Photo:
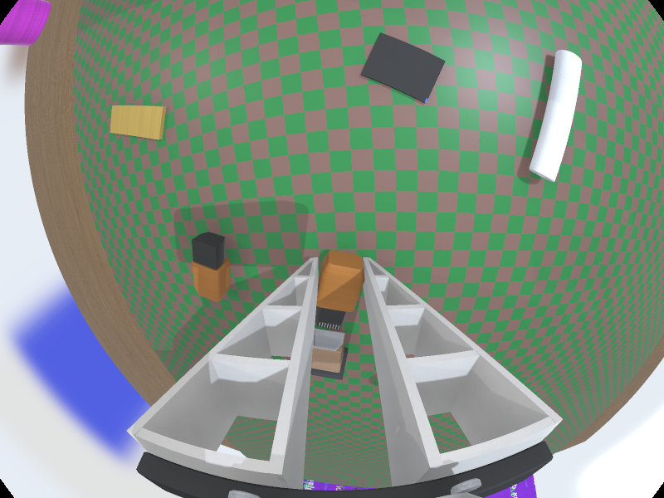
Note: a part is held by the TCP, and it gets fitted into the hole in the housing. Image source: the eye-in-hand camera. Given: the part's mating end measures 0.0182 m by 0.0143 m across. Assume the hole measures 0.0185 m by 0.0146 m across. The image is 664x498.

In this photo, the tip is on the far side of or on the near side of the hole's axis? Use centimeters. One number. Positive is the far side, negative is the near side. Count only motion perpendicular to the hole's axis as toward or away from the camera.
0.29

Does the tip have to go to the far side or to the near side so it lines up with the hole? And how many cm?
Near side, 0.29 cm

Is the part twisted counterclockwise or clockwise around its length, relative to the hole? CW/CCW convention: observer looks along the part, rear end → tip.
Counterclockwise

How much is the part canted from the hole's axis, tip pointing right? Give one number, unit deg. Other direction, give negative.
-10

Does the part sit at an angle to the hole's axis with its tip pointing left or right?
Left

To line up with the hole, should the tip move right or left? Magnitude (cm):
Left, 0.07 cm

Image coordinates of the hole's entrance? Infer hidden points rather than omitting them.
(326, 339)

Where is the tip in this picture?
(328, 319)

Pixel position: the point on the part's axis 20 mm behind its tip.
(336, 294)

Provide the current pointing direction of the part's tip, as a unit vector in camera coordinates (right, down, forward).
[-0.21, 0.85, 0.48]

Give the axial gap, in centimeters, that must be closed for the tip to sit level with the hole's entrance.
1.44 cm

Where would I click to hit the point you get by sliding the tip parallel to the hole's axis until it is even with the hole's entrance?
(328, 336)
